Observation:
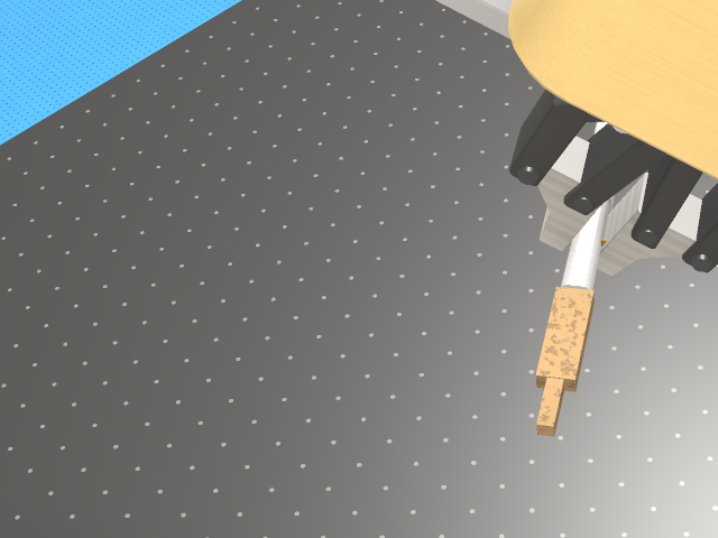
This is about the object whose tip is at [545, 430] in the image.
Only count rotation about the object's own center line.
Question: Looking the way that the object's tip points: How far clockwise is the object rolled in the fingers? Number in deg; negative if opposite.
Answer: 31
